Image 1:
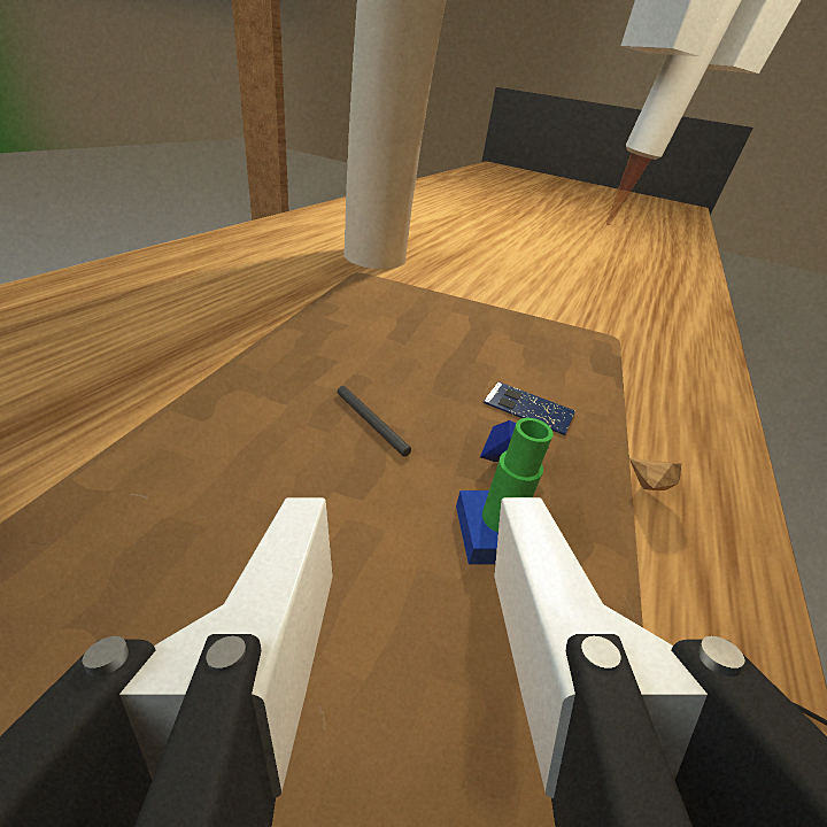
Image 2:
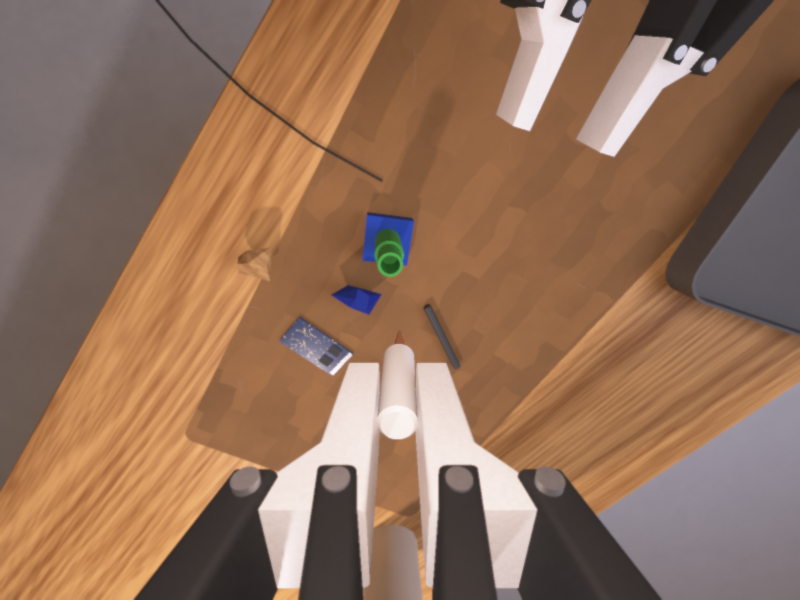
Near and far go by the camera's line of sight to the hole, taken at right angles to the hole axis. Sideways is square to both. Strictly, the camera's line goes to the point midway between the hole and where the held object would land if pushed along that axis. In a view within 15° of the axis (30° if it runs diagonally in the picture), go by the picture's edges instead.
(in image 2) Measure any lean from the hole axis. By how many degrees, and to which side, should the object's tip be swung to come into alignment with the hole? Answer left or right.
4 degrees, left
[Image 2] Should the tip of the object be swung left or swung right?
It should be swung left.
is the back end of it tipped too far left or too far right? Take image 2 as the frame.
left
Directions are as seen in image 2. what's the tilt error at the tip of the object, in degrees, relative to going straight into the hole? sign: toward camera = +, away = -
-5°
